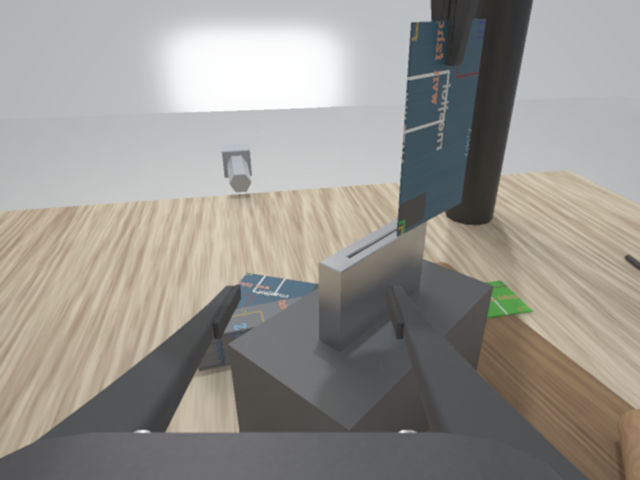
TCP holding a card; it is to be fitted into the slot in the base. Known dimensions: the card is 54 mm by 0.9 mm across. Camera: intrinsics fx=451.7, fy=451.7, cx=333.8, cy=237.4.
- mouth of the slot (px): [380, 238]
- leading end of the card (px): [431, 218]
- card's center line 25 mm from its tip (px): [436, 168]
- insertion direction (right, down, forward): [-0.01, 0.89, 0.46]
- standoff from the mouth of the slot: 20.3 mm
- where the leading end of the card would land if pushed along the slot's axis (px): [426, 255]

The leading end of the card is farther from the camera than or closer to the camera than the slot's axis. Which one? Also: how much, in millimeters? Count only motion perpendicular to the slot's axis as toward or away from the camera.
14.3 mm closer

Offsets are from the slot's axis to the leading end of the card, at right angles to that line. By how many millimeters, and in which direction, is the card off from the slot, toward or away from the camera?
14.3 mm toward the camera

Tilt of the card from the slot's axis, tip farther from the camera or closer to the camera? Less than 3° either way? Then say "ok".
ok

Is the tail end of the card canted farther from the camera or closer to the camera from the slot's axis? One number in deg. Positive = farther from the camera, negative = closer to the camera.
0.1
